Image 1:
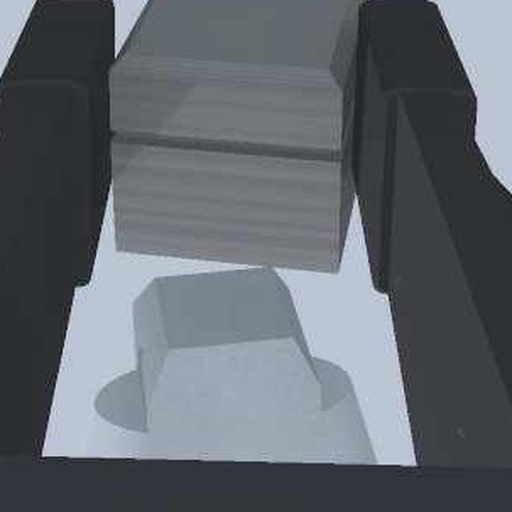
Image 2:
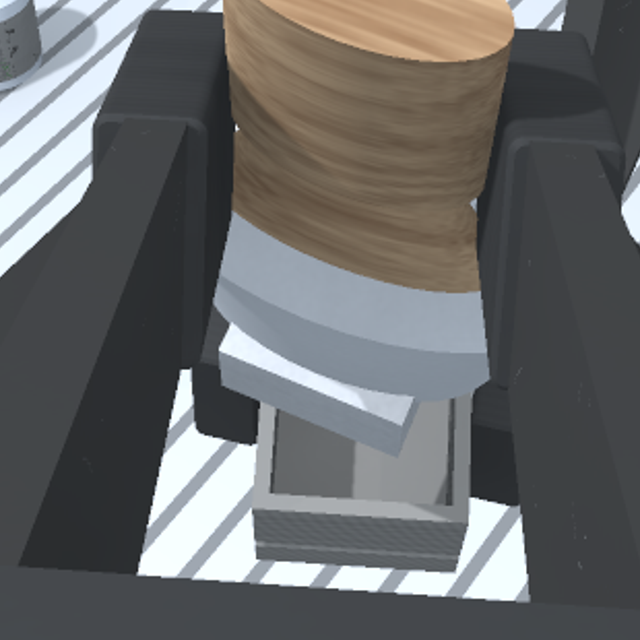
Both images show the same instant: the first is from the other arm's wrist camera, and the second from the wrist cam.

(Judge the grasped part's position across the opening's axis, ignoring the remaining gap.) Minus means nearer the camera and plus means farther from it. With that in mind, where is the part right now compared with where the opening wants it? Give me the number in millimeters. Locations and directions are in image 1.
-0.6 mm

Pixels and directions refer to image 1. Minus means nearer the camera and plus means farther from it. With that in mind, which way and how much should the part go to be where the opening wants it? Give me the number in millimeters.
+0.6 mm

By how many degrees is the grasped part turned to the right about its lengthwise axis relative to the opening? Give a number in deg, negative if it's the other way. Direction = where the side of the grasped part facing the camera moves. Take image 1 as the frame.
+19

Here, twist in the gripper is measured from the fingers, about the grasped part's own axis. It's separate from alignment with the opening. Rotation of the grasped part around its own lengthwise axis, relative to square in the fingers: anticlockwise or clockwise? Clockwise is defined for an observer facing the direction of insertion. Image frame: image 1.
Clockwise

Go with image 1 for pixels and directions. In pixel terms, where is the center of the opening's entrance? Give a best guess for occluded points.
(245, 203)

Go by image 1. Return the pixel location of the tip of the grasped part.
(222, 306)

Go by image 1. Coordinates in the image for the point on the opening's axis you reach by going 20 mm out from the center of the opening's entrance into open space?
(246, 340)

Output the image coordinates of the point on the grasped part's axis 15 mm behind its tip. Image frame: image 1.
(223, 404)

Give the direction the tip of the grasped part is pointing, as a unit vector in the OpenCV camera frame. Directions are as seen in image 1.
[-0.02, -0.89, -0.45]

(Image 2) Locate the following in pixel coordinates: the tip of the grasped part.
(344, 357)

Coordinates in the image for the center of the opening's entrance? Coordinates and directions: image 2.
(365, 411)

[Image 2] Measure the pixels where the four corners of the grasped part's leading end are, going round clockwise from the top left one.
(309, 277), (430, 325), (381, 441), (257, 390)

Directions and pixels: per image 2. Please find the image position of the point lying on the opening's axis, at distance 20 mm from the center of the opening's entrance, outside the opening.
(370, 350)

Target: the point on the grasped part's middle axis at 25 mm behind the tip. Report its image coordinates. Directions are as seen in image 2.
(349, 267)

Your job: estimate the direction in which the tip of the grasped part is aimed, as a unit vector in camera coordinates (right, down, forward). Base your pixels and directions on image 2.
[0.02, 0.49, 0.87]

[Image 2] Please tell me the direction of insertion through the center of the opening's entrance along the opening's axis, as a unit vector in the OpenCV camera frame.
[0.02, 0.49, 0.87]

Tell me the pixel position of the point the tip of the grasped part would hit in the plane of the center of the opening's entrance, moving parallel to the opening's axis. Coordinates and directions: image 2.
(341, 400)

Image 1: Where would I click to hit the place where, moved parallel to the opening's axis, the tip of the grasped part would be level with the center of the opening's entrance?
(220, 206)
